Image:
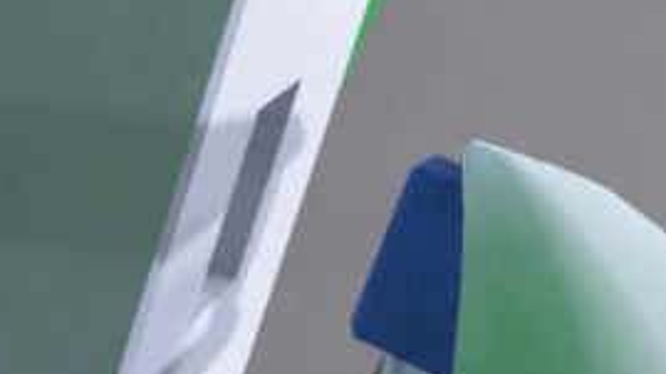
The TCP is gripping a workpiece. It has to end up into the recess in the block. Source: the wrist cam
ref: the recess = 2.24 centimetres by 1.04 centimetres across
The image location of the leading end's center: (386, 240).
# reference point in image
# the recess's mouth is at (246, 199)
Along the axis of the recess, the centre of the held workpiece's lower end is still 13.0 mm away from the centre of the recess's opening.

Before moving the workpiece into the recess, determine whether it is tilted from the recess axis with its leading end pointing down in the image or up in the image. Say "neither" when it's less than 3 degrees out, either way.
neither
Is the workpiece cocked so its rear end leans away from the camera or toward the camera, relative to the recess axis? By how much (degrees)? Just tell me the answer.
Toward, 1 degree
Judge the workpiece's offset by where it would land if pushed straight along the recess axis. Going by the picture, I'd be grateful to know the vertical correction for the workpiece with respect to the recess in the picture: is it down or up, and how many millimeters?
Down, 2 mm
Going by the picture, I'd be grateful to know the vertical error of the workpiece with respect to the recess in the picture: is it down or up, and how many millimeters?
Up, 2 mm
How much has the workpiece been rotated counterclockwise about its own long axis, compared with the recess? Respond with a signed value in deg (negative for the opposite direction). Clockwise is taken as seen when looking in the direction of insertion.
-7
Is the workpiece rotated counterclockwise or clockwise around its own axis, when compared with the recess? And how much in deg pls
Clockwise, 7 degrees
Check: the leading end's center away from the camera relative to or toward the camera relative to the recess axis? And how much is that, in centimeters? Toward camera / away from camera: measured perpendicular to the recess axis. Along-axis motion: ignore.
Away, 0.3 cm
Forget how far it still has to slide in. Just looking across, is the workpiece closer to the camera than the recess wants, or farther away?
farther away
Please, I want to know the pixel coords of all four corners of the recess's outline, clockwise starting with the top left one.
(258, 109), (302, 77), (235, 281), (189, 324)
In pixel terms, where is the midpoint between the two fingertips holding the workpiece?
(482, 262)
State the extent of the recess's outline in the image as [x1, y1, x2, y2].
[189, 77, 302, 324]
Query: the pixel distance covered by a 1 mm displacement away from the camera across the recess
2.6
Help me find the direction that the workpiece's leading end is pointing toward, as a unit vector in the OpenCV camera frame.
[-0.90, -0.40, 0.16]
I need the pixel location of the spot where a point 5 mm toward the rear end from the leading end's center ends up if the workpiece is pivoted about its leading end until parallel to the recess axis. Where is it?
(435, 262)
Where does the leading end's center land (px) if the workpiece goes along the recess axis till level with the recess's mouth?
(261, 184)
